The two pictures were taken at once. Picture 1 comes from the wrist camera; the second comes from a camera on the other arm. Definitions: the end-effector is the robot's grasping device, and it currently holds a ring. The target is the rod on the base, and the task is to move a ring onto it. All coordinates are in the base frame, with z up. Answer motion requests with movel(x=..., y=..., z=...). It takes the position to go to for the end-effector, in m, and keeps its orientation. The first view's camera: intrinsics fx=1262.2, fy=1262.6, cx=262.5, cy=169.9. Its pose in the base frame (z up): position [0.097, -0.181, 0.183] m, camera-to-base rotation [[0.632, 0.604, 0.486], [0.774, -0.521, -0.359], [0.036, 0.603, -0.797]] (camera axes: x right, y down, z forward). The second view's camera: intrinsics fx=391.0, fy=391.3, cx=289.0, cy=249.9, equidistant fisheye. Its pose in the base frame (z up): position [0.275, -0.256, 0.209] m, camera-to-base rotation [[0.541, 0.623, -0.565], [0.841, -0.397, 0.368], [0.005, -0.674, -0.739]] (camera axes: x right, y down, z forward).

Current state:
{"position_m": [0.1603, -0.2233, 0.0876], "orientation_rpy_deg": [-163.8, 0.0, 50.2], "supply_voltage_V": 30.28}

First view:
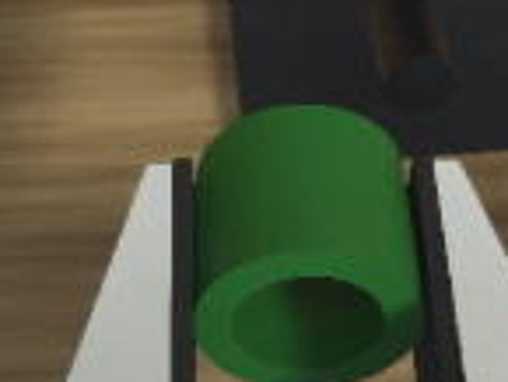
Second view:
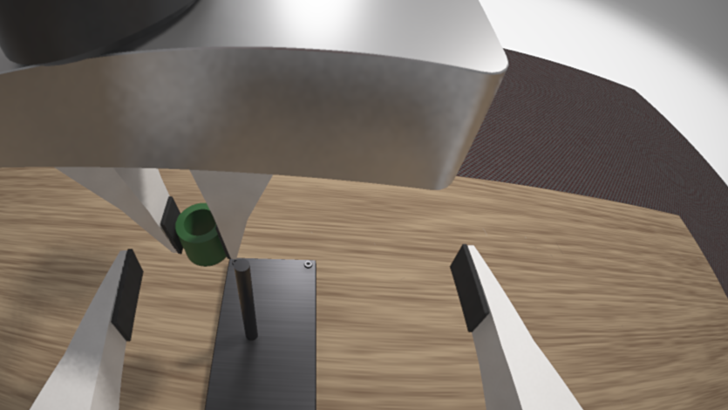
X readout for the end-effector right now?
0.1603 m
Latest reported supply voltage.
30.28 V
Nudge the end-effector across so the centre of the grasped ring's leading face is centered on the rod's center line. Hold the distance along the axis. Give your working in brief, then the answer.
Now at [0.1603, -0.2233, 0.0876]
Move by [0.0067, 0.0118, 0.0000]
x: 0.1603 + 0.0067 = 0.1670
y: -0.2233 + 0.0118 = -0.2115
z: 0.0876 + 0.0000 = 0.0876
So: movel(x=0.1670, y=-0.2115, z=0.0876)
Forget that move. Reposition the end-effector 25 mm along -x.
movel(x=0.1353, y=-0.2233, z=0.0876)
